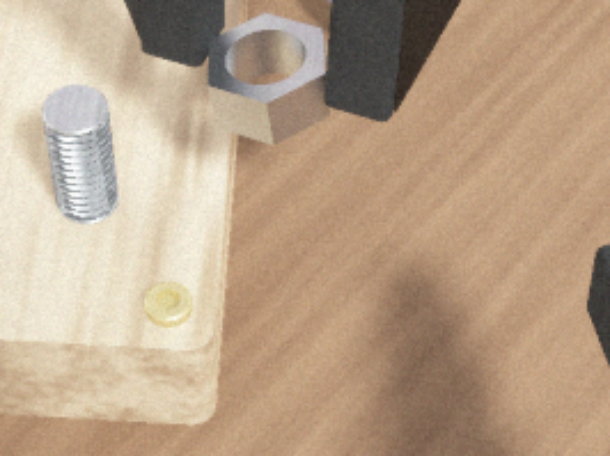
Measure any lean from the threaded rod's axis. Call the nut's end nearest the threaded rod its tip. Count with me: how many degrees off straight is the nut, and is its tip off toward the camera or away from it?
5 degrees, toward the camera.
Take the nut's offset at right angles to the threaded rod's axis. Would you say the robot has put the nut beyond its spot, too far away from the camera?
No
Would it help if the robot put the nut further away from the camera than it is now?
Yes
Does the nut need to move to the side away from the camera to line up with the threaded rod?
Yes
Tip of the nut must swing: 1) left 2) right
1
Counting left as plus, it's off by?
-22.6 mm
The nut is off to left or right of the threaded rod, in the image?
Right
